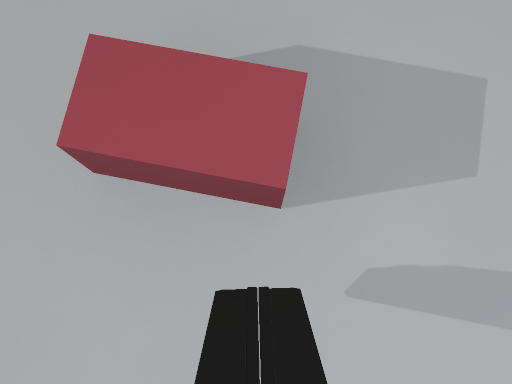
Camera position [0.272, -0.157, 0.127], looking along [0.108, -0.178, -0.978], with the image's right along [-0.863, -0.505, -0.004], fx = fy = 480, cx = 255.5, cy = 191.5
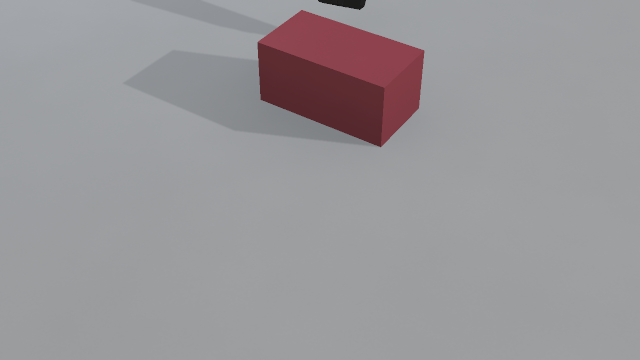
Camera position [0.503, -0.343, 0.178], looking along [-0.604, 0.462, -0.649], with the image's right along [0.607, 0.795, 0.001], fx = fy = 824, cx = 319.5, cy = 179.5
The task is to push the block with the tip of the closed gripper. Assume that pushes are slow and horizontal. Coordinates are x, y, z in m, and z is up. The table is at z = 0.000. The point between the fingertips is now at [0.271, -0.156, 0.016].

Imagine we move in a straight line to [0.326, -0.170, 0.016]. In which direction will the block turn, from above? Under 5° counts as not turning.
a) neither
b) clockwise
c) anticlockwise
b
